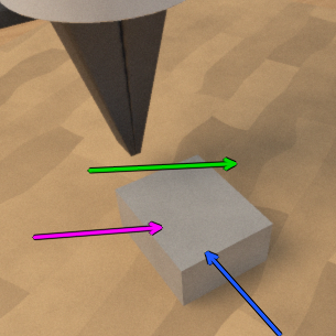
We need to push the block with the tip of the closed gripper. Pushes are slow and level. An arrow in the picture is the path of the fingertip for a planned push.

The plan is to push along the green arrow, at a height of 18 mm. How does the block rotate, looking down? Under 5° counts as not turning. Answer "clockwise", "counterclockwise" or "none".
clockwise

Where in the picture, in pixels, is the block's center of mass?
[191, 224]

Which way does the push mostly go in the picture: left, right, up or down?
right

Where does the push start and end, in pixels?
From [89, 170] to [234, 163]
